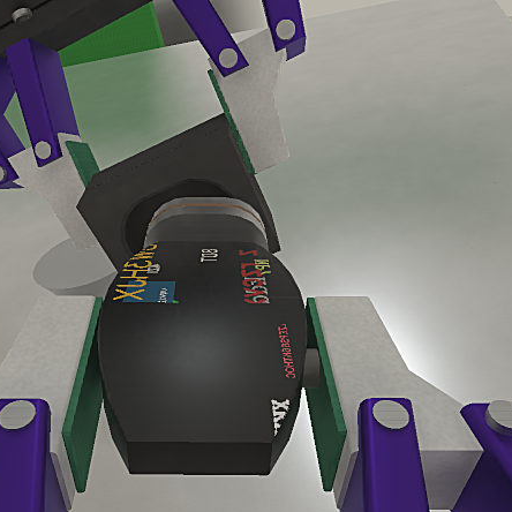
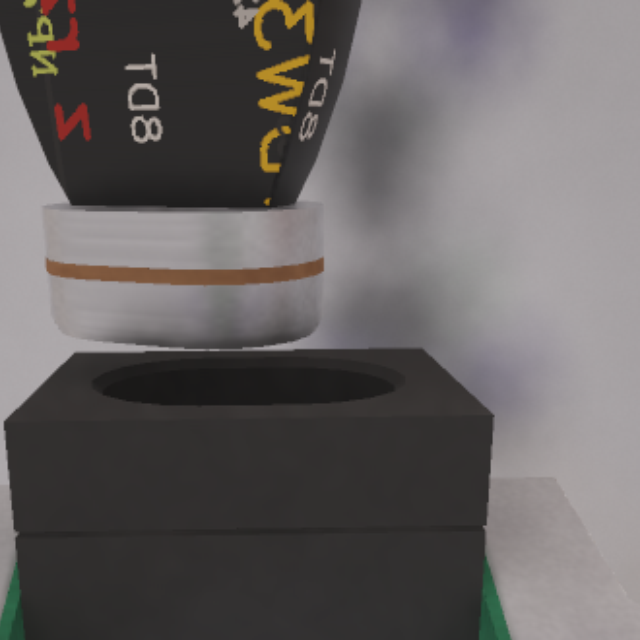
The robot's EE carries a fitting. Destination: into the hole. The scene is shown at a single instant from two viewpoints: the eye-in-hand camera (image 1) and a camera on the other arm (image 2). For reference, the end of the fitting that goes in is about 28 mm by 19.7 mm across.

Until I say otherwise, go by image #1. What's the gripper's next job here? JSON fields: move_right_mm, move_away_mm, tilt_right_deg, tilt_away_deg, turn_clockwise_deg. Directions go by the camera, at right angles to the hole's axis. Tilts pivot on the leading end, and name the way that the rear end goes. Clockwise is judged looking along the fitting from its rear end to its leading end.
{"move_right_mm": -6.3, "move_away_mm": 1.5, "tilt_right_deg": 1, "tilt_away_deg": 2, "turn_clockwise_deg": -26}

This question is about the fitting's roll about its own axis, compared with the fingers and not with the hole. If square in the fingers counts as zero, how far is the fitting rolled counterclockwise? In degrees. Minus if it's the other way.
0

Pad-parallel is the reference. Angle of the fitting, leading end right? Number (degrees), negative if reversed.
1
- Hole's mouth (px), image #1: (181, 229)
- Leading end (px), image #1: (206, 233)
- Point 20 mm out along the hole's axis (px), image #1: (177, 268)
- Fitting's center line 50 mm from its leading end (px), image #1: (202, 359)
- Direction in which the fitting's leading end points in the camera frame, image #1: [0.00, -0.47, 0.88]
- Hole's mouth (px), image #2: (248, 378)
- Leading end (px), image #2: (186, 326)
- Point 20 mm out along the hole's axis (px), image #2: (246, 170)
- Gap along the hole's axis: 5 mm
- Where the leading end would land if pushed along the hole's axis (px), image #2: (187, 375)
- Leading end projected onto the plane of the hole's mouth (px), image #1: (206, 225)
